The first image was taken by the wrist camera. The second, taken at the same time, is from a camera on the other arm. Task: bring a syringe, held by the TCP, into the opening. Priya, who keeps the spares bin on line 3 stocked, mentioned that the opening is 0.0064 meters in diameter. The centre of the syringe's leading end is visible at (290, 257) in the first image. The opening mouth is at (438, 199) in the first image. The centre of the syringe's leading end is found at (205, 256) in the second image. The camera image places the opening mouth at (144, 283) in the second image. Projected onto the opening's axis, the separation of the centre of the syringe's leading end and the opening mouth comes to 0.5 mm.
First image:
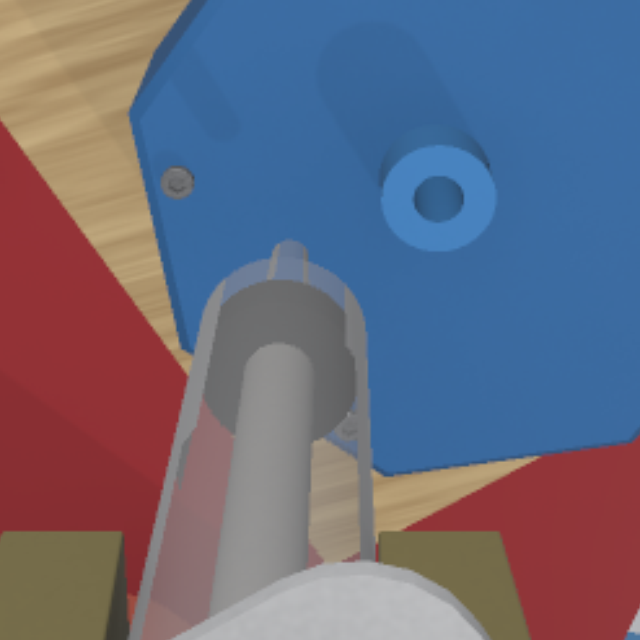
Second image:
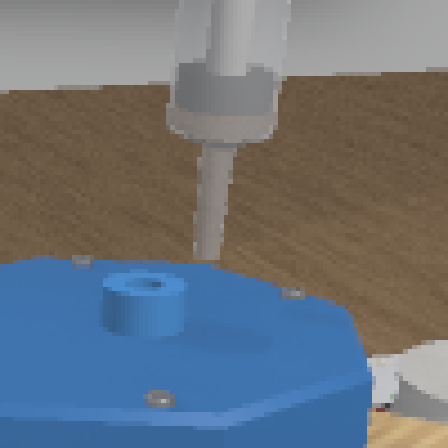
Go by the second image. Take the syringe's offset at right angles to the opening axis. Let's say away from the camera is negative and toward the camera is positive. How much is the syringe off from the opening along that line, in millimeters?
-17.7 mm

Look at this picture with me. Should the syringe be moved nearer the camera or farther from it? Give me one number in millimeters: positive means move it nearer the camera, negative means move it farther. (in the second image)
+17.7 mm

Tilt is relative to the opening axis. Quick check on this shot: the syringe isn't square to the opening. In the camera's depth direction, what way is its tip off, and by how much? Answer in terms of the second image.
Away from the camera, 3°

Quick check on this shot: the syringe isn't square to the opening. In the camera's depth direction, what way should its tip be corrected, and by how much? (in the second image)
Toward the camera, 3°

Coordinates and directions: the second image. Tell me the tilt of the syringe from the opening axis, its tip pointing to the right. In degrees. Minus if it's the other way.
-2

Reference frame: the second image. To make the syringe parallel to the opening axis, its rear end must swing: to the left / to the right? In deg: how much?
Left, 2°
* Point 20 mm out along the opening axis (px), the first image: (450, 268)
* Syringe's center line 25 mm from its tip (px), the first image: (282, 340)
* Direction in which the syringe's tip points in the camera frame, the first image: [0.02, -0.22, 0.97]
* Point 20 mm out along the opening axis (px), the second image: (151, 169)
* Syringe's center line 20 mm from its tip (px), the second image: (217, 148)
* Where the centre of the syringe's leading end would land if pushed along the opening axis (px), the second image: (205, 258)
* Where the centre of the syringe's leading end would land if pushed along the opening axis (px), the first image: (290, 255)
